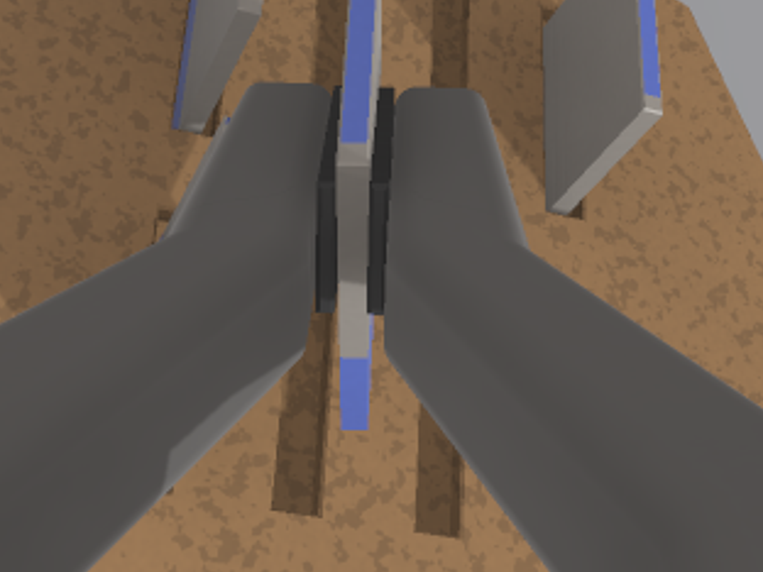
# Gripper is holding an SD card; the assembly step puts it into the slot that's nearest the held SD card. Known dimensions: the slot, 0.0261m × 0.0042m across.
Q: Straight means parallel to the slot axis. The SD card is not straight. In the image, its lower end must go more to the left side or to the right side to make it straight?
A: left
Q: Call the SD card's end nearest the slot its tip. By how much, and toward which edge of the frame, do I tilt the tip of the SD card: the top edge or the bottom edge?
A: 10° toward the top edge
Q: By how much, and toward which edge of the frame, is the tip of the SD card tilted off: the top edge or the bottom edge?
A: 10° toward the bottom edge
